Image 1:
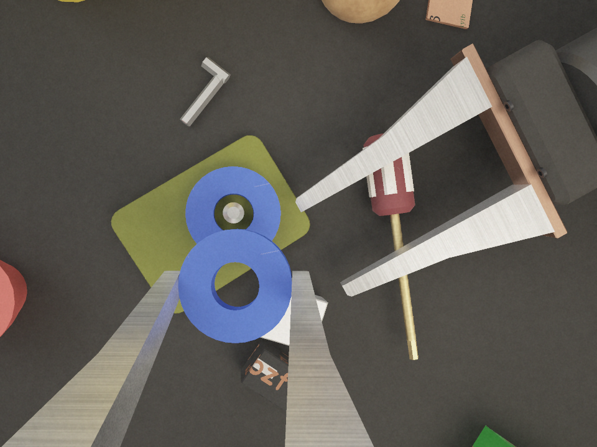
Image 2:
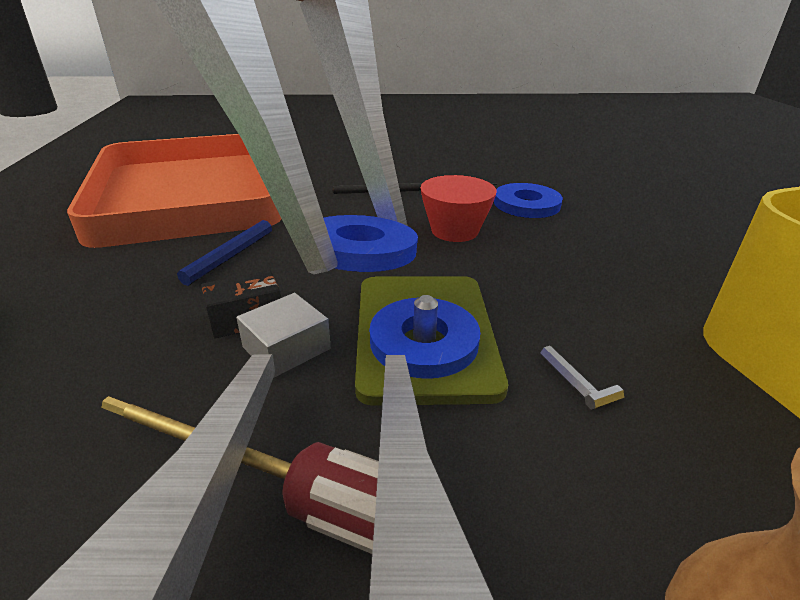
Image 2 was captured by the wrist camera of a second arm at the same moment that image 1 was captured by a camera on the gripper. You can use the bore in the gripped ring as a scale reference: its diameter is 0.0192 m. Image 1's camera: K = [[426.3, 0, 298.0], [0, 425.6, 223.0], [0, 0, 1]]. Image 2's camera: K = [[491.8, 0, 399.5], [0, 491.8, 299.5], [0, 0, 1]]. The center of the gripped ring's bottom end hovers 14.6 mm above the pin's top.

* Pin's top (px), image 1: (233, 212)
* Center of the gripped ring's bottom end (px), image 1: (237, 283)
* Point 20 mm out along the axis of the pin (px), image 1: (232, 211)
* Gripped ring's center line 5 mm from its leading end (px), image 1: (235, 285)
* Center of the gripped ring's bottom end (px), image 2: (359, 249)
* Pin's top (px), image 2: (426, 298)
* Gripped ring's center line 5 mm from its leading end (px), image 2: (360, 237)
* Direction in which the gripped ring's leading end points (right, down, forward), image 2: [-0.08, 0.89, 0.45]
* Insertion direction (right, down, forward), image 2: [-0.01, 0.83, 0.56]
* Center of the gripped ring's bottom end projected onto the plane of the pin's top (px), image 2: (360, 280)
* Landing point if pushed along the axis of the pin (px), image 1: (237, 279)
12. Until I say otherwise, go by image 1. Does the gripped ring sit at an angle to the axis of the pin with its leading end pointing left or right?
Right
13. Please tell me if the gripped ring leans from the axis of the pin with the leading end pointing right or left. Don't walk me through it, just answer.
Right
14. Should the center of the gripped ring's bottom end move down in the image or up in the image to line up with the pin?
Up
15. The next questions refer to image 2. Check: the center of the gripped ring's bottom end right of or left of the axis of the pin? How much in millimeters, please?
26.5 mm left
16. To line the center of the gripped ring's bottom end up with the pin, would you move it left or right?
Right
